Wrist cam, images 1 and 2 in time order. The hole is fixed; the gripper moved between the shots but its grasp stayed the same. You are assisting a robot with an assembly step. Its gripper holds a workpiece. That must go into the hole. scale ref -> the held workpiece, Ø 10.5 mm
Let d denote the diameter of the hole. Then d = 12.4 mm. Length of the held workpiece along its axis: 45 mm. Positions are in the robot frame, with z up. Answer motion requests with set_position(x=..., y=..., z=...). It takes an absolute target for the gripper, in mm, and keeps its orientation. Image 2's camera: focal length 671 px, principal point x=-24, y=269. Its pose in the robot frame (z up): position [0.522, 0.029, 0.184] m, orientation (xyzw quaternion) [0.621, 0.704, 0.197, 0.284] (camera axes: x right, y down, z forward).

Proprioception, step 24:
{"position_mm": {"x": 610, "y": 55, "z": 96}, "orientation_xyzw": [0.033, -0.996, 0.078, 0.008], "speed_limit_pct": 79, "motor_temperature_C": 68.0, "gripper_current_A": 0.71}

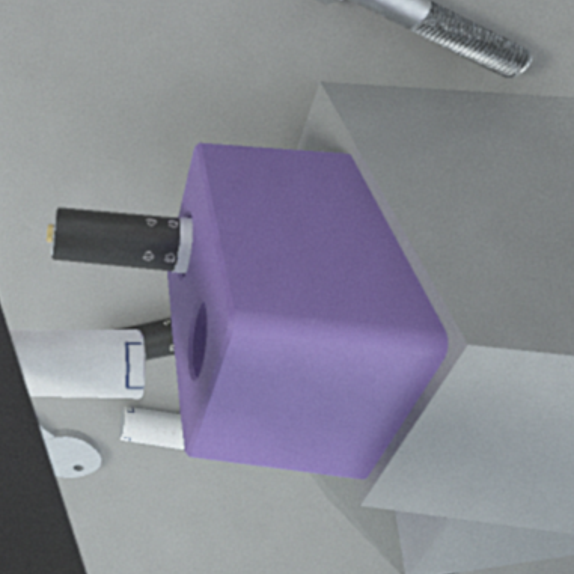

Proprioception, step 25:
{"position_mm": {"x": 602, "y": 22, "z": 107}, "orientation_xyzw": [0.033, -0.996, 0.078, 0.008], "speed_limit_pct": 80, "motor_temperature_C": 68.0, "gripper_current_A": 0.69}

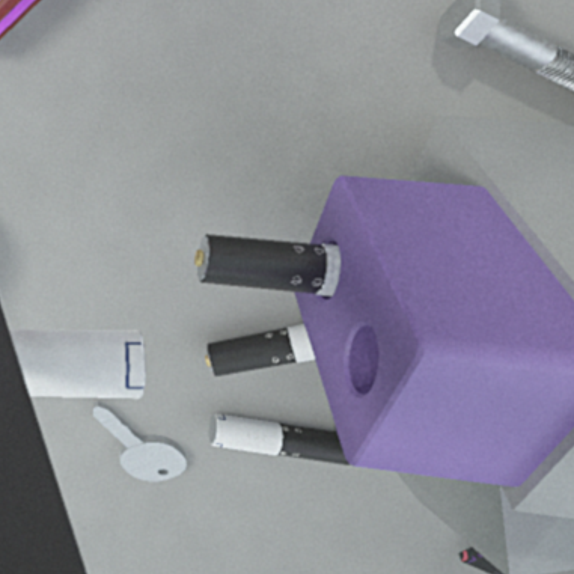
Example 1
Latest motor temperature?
68.0 C

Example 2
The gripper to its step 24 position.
set_position(x=610, y=55, z=96)

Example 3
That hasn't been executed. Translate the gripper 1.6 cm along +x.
set_position(x=618, y=22, z=107)
